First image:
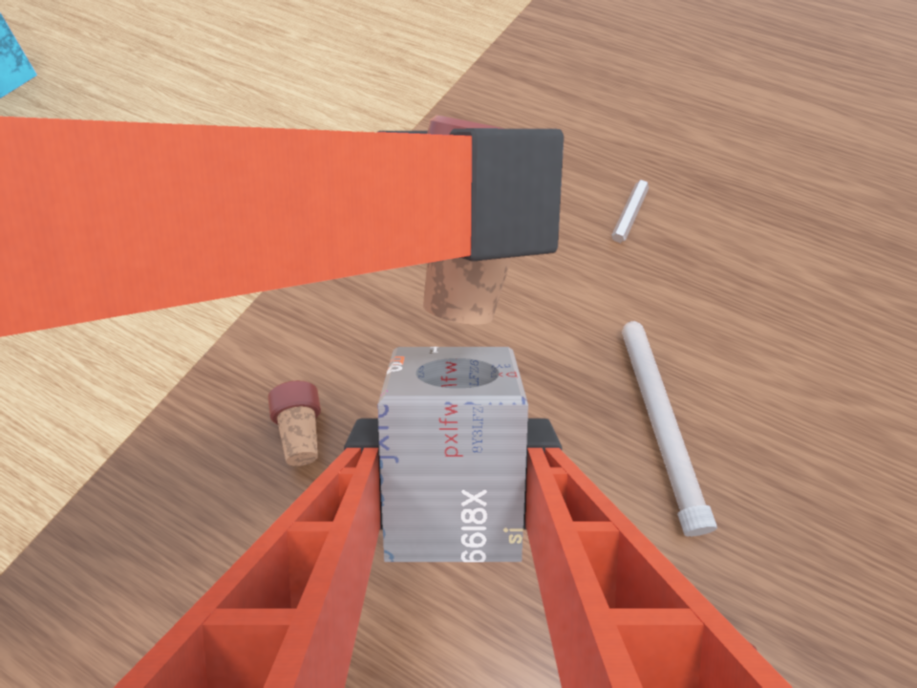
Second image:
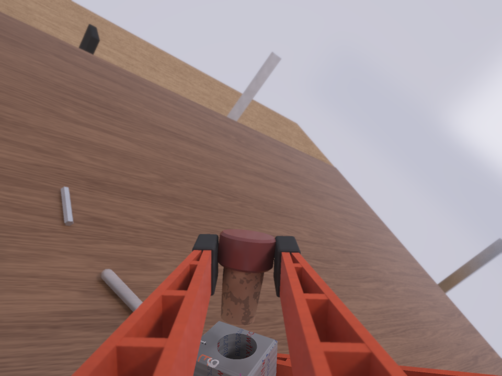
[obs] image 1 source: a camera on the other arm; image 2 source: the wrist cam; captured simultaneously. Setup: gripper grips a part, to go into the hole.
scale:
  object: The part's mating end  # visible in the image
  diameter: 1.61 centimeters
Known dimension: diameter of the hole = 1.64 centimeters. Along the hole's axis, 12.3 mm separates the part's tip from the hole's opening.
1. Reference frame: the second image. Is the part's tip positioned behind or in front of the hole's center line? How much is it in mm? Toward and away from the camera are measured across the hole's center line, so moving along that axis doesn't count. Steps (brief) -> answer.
The second image: tip at [237, 317], hole at [236, 345]
The first image: tip at [458, 311], hole at [457, 372]
Let g be the gap along the axis, d the offset away from the second image's camera, and s the offset to the right in the second image
s ≈ 0.1 mm
In the second image it looks 10.0 mm out along the axis: 0.81 g + 0.58 d = 10.0
In the first image it looks 0.1 mm across the axis (right is positive): 0.87 d + 0.49 s = 0.1
Solving: g = 12.3 mm, d = 0.1 mm
So: Behind, 0.1 mm

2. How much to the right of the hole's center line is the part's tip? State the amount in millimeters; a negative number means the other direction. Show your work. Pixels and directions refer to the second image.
Tip at [237, 317], hole at [236, 345]
Gap along the axis ≈ 12.3 mm
Pushed straight in, it lands at [236, 345]
Its miss has a component of 0.2 px to the right
Scale that way ≈ 2.47 px/mm
Offset = 0.2 / 2.47 = 0.1 mm
So: +0.1

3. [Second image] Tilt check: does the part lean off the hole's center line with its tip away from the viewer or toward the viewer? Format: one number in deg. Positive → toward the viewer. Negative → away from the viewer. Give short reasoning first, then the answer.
If it were straight, the part would be seen about 58° from end-on
It's seen about 67° from end-on
Its tail end leans 67 - 58 = 9° away from the viewer, so its tip points toward the viewer
So: +9
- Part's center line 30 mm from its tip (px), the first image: [490, 149]
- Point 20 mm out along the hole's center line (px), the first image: [457, 272]
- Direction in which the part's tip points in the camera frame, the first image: [-0.19, 0.93, 0.33]
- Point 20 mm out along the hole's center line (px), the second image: [237, 300]
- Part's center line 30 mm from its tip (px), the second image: [247, 243]
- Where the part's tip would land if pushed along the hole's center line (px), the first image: [457, 372]
